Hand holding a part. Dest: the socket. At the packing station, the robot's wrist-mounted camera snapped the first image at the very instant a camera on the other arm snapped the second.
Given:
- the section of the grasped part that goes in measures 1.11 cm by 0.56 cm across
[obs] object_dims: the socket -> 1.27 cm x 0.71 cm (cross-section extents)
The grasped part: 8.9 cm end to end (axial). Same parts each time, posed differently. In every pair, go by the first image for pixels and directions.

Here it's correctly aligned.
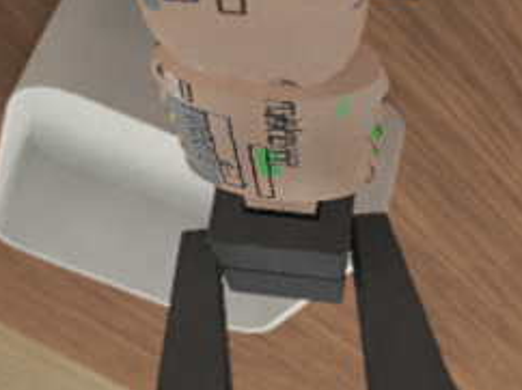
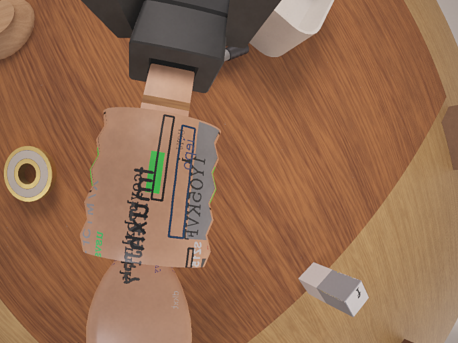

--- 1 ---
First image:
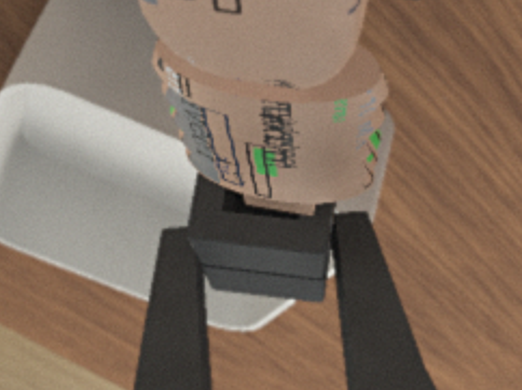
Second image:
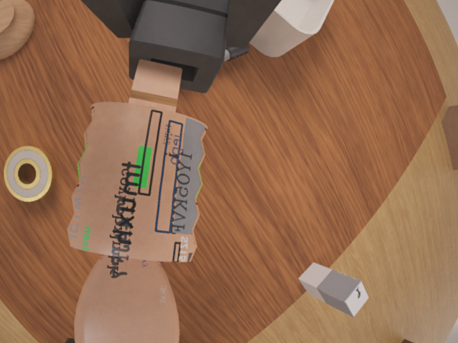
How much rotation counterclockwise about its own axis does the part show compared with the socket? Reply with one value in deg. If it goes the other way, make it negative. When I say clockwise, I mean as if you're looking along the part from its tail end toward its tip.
-3
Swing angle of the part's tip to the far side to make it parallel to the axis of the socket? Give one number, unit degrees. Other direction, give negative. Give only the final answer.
0
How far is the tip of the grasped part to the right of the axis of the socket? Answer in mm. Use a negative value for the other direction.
3.3
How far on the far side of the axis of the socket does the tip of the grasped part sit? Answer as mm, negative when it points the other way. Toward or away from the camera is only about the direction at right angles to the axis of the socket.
-0.5
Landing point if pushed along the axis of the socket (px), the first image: (283, 195)
